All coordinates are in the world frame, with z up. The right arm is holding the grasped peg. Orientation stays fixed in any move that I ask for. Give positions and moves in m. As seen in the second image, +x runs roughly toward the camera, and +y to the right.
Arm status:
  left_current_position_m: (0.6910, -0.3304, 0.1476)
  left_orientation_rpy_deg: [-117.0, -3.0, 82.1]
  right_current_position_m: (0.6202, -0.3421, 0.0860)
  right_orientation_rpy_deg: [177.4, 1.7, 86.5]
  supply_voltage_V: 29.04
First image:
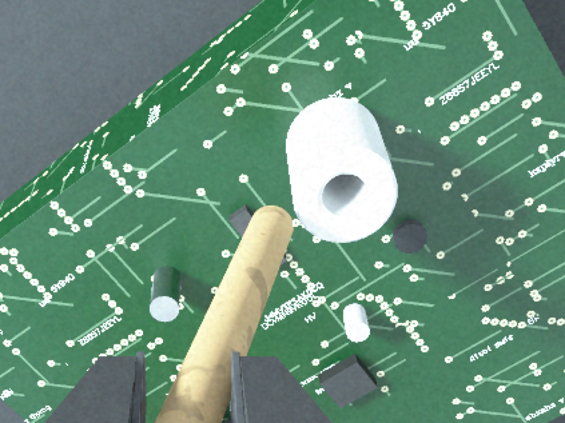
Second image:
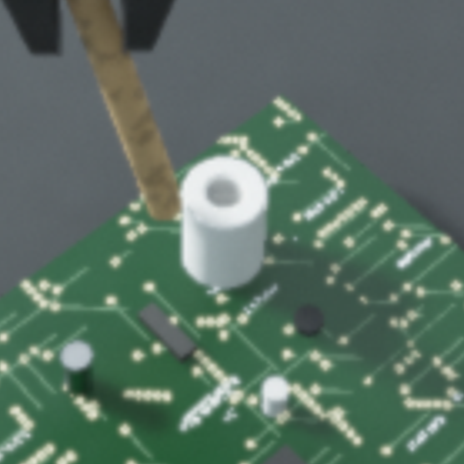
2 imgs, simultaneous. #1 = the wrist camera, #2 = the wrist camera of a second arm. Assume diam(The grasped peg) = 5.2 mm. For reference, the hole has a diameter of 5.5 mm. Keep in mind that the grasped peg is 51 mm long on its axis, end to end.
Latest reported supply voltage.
29.04 V

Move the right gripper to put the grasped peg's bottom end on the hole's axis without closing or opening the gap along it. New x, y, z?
(0.6177, -0.3332, 0.0860)
